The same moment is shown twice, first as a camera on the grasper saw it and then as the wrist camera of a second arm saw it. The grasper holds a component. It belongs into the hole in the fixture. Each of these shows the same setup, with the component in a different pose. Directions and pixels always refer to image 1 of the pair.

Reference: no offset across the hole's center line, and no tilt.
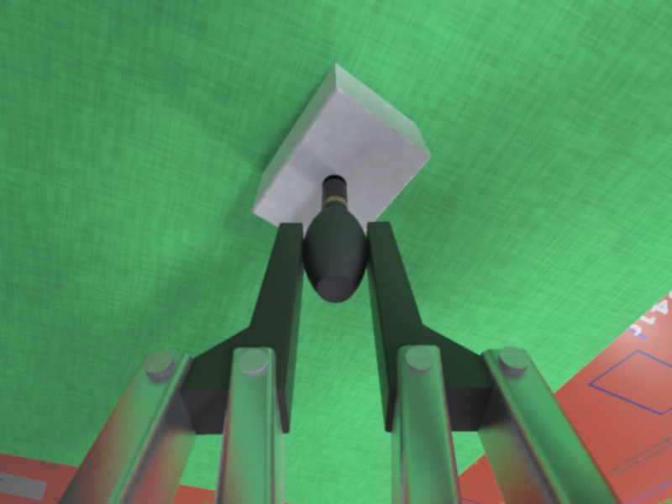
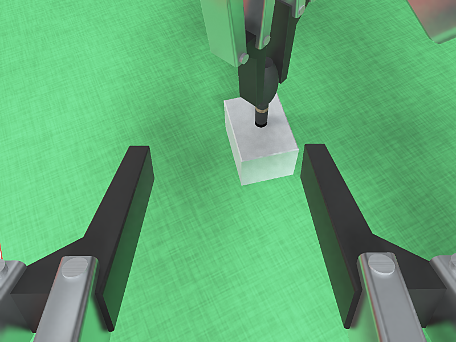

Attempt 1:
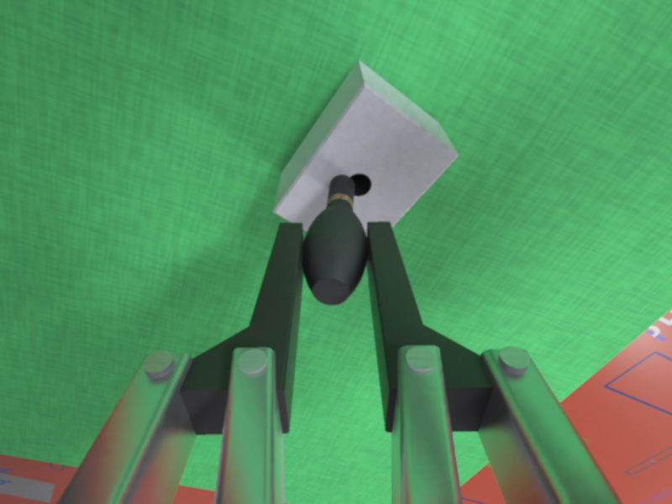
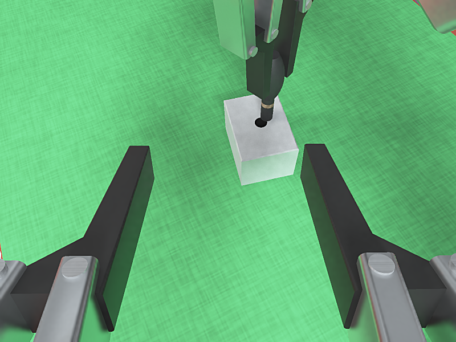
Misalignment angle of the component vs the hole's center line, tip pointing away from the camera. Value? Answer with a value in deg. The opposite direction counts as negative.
-2
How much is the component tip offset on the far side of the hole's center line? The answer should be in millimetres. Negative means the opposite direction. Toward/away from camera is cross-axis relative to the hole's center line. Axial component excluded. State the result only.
-0.7
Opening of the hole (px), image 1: [358, 185]
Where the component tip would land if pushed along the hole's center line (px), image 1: [342, 184]

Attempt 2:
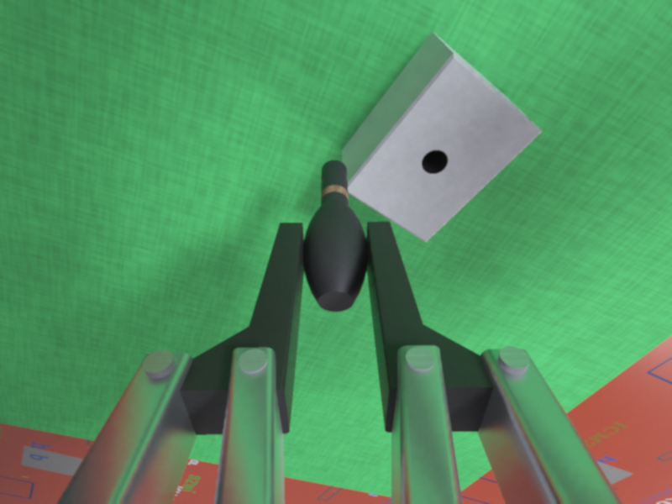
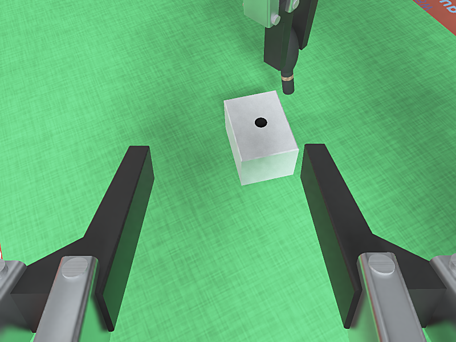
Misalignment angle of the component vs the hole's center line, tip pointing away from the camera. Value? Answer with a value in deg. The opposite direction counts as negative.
-12
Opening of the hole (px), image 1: [434, 162]
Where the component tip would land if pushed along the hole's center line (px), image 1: [334, 166]

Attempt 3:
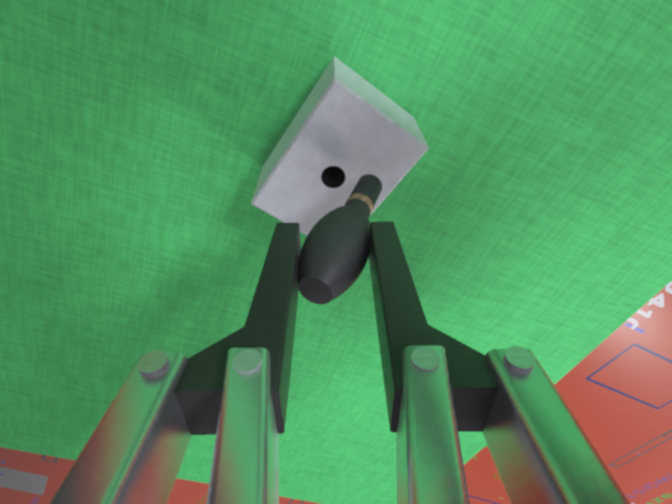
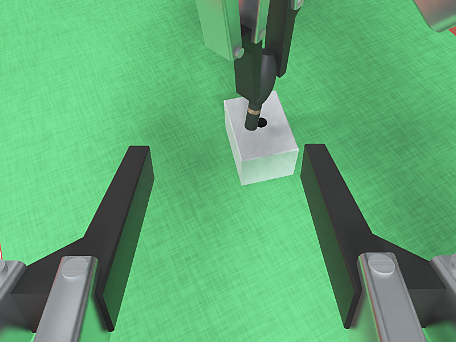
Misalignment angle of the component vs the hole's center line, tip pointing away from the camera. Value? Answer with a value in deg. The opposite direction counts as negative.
-3
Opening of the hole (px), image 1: [333, 177]
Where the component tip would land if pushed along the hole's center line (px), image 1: [368, 174]

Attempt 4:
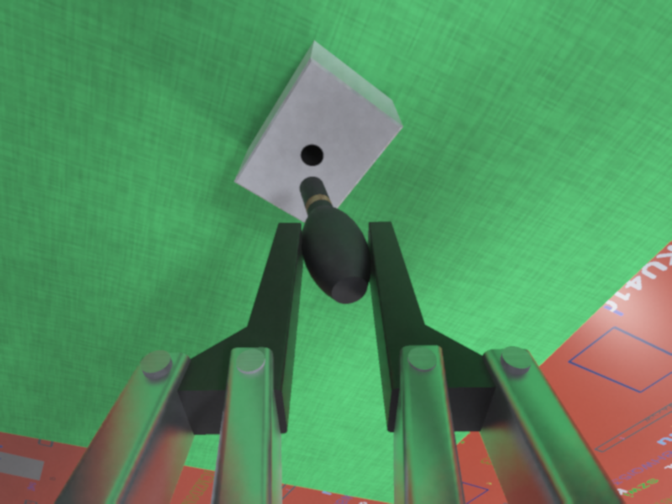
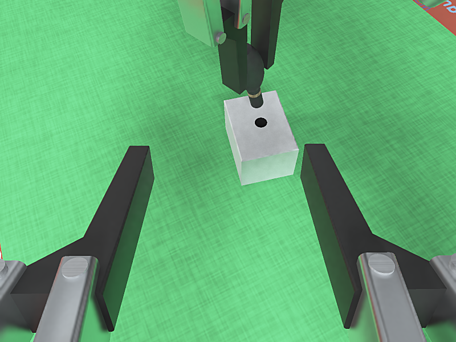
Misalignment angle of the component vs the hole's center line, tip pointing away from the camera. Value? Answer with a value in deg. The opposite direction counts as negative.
-1
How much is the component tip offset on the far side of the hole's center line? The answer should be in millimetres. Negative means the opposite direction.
+3.7
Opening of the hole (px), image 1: [312, 155]
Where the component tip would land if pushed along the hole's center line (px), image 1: [313, 165]
